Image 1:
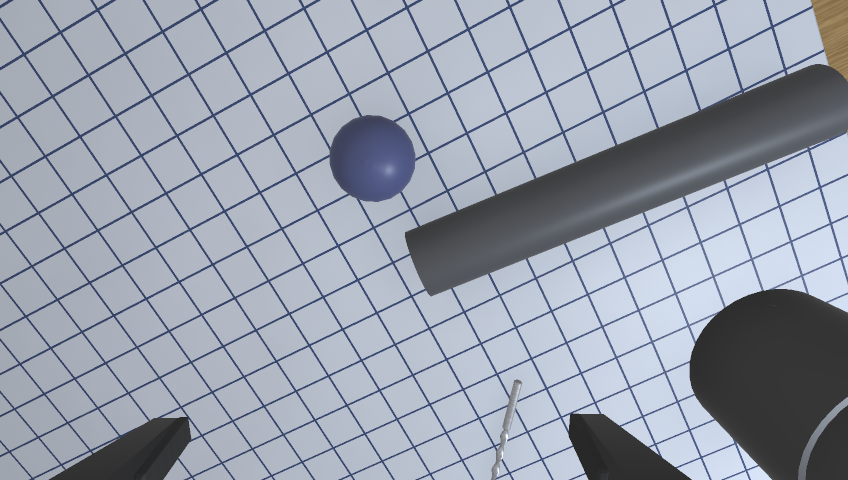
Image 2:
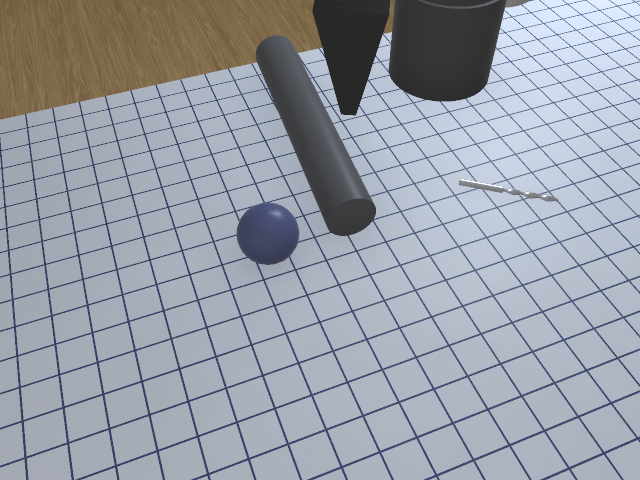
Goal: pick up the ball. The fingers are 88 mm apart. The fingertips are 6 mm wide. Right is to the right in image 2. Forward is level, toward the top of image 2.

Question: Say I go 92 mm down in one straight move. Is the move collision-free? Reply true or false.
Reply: true
